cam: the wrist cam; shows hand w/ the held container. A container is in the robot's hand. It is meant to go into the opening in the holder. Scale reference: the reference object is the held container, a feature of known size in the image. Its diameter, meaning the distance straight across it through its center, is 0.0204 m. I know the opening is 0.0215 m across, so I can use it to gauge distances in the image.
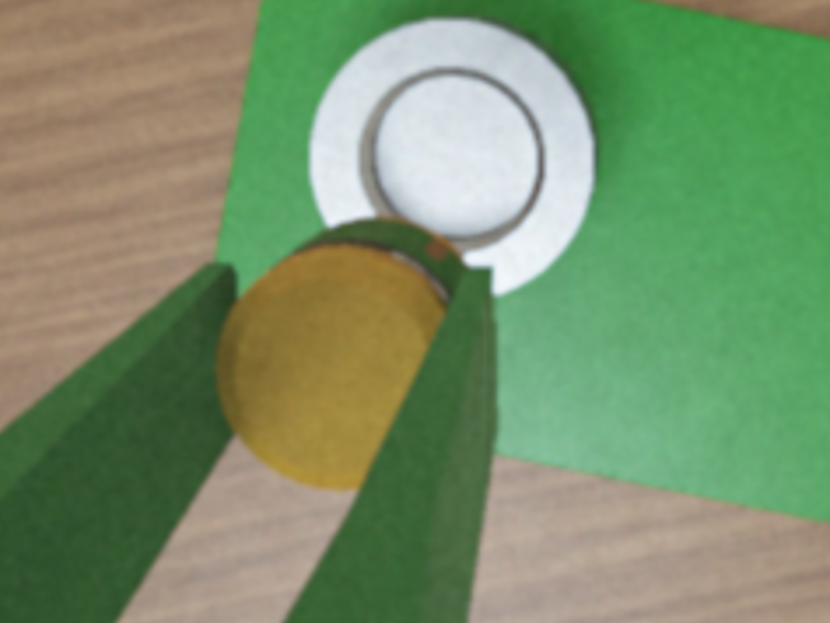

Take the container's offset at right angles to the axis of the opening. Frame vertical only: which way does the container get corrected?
Toward the top
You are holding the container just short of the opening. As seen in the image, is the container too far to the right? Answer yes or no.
Yes
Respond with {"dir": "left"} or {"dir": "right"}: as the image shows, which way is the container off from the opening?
{"dir": "right"}
